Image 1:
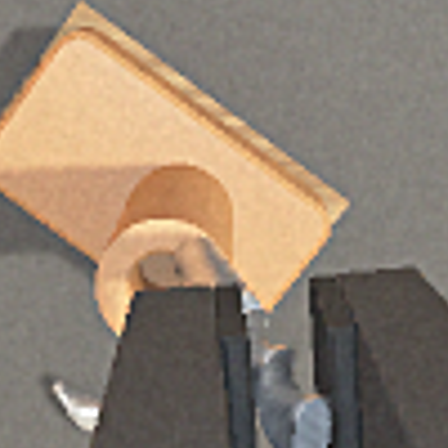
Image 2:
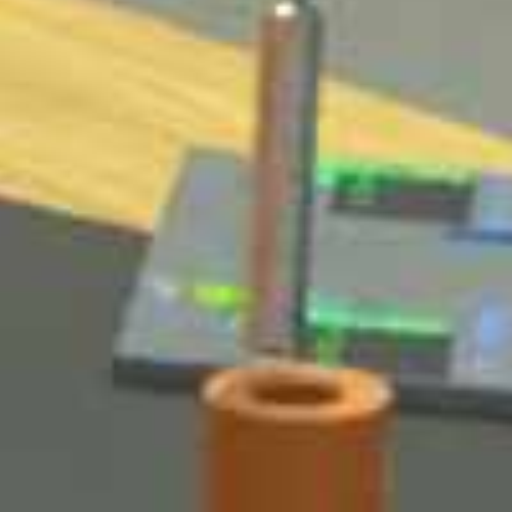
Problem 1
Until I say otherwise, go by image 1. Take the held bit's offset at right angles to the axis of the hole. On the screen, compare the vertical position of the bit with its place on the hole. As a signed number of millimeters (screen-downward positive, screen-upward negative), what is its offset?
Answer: -3.8 mm

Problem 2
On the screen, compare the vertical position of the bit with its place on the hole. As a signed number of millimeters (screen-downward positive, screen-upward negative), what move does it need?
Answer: +3.8 mm

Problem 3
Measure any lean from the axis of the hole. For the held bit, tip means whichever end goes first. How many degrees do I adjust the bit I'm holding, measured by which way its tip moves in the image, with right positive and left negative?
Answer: 9°

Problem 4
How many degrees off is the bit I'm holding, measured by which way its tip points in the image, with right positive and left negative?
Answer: -9°

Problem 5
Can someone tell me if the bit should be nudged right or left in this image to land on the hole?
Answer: It should be nudged left.

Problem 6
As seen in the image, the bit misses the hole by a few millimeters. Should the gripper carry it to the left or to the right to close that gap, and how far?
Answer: To the left, 3.9 mm
